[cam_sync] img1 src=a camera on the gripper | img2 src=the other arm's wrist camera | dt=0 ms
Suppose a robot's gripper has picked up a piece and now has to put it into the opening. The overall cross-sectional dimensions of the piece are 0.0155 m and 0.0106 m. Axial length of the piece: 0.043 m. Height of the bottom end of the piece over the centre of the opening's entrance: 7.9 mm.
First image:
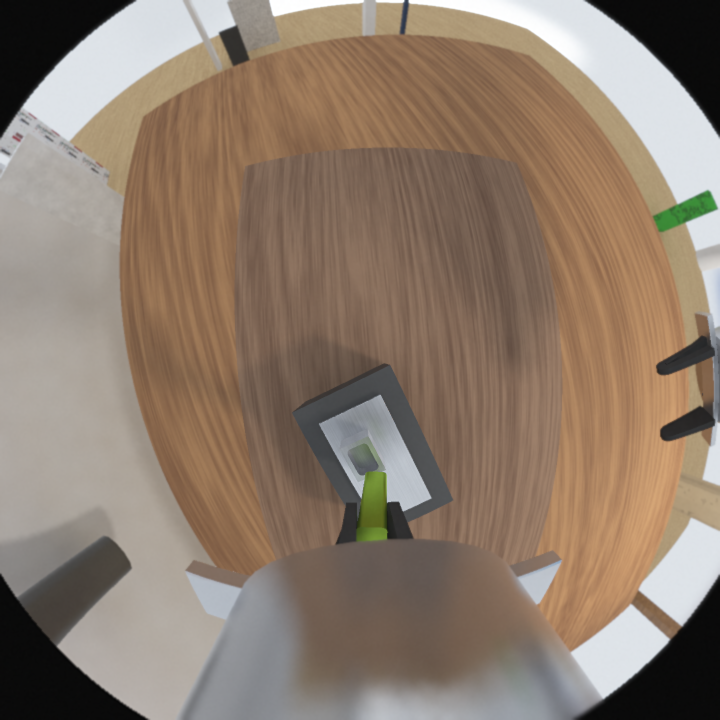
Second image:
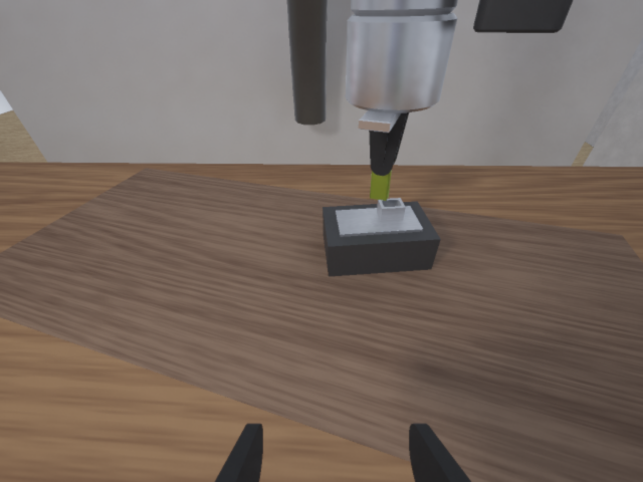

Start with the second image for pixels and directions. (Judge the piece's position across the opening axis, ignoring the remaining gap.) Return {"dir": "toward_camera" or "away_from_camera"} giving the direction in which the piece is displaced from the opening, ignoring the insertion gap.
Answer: {"dir": "toward_camera"}
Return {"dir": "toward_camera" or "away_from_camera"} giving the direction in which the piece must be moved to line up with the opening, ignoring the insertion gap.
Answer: {"dir": "away_from_camera"}
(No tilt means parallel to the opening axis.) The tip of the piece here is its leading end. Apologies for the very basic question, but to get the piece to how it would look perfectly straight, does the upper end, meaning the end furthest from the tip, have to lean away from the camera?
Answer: No
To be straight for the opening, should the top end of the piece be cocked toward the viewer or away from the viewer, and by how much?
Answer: Toward the viewer, 5°
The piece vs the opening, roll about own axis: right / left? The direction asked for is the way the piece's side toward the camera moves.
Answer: Left
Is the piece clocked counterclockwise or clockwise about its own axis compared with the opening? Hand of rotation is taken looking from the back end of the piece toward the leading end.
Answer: Clockwise
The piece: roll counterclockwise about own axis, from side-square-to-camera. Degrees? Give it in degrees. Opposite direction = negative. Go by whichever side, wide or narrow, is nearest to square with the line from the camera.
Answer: -11
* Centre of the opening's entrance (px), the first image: (363, 460)
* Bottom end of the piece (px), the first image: (375, 485)
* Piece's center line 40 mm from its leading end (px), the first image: (371, 537)
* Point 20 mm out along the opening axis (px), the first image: (363, 477)
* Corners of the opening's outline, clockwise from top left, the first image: (345, 451), (366, 442), (380, 468), (360, 476)
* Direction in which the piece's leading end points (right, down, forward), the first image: [0.09, -0.03, 1.00]
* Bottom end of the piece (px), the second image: (379, 197)
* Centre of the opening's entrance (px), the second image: (391, 203)
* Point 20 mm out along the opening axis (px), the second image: (394, 183)
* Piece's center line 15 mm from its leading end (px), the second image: (380, 181)
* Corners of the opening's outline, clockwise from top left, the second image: (381, 200), (398, 199), (402, 206), (384, 207)
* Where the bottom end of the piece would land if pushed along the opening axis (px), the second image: (378, 204)
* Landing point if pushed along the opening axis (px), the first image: (374, 478)
